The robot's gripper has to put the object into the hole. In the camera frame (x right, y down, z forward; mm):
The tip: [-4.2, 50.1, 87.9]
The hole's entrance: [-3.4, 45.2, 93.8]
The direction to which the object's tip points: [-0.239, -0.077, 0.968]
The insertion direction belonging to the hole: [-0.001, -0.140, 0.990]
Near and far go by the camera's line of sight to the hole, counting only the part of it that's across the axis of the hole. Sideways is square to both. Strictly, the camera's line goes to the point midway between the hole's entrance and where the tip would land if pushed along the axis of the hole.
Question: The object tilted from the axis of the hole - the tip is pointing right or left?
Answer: Left
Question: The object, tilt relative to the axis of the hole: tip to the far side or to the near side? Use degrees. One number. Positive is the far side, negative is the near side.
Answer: 4
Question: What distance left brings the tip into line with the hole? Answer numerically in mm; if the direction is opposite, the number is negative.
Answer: -0.6
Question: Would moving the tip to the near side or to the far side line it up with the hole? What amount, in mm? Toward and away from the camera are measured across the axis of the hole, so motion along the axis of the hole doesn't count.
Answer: 4.0 mm to the near side
